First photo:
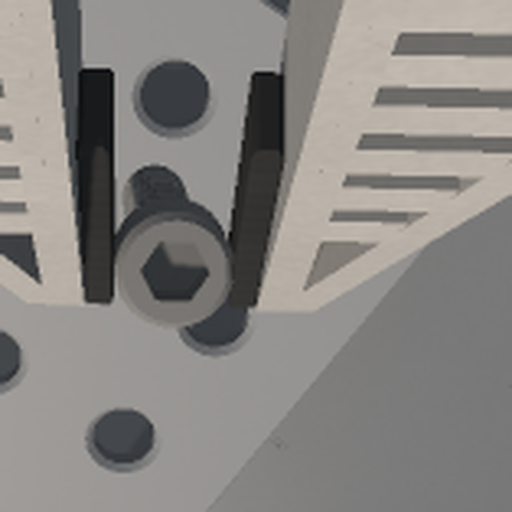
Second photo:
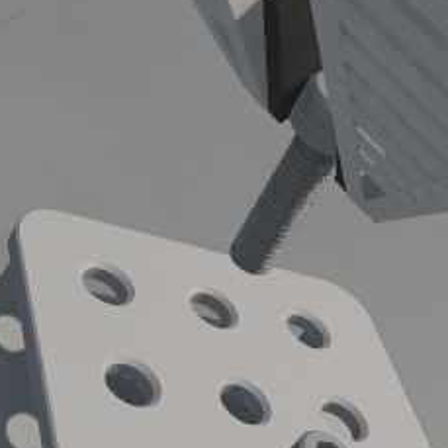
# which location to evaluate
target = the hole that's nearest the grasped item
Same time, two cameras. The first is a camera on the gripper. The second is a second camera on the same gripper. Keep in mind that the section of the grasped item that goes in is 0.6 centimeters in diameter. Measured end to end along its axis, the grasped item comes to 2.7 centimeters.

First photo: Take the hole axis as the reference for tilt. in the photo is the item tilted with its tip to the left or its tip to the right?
left

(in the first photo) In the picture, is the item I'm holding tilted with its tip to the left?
Yes

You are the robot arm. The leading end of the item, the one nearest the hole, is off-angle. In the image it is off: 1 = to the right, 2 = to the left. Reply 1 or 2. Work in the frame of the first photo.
2

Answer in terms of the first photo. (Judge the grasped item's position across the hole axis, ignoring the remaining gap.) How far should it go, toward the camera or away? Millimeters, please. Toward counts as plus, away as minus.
+0.8 mm

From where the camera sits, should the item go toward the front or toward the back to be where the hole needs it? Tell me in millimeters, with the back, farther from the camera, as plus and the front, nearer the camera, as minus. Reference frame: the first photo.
-0.8 mm

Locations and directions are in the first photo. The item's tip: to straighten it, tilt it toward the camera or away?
Toward, by 8°.

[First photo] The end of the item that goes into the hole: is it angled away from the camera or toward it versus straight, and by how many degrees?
Away from the camera, 8°

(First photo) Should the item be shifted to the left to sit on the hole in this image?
No
